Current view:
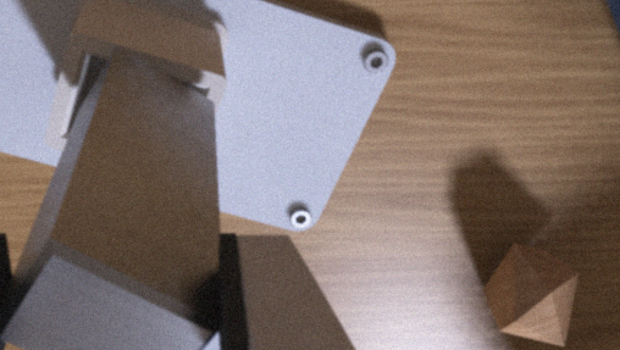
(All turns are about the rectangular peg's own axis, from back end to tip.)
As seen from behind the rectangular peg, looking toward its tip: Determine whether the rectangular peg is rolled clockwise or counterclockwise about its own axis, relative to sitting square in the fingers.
clockwise
